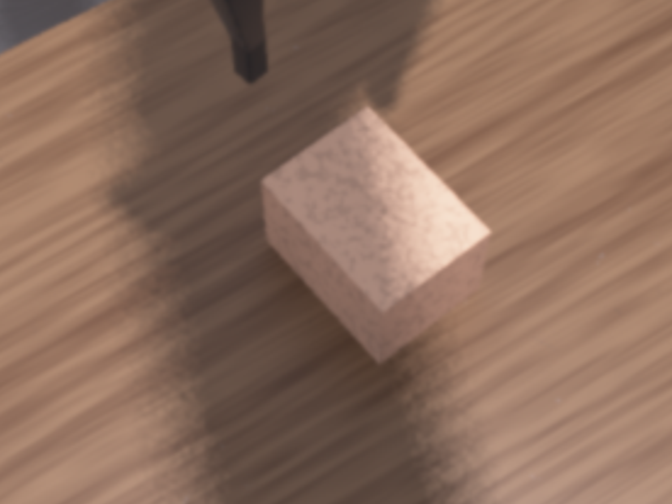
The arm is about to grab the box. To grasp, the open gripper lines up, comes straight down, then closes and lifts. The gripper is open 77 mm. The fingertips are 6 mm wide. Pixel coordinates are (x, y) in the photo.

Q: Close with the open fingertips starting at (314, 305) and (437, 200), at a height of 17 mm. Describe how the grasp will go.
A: It's held firmly, and lifts cleanly.
